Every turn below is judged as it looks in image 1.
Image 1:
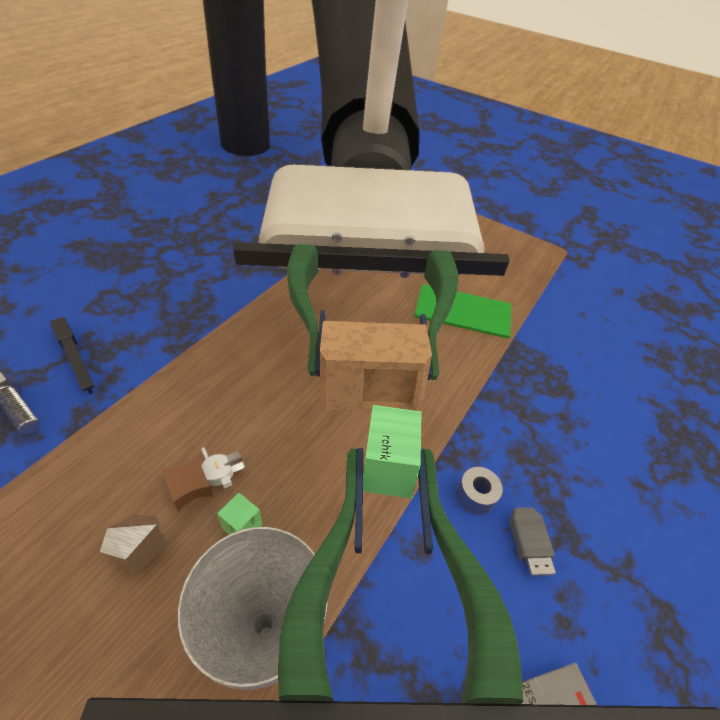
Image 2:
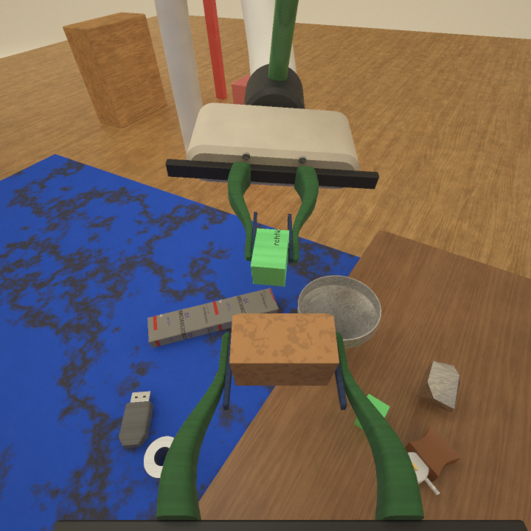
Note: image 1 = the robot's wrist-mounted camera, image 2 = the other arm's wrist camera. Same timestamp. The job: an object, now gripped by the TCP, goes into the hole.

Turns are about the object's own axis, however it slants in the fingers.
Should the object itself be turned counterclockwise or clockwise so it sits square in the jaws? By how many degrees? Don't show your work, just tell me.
Counterclockwise, 5°
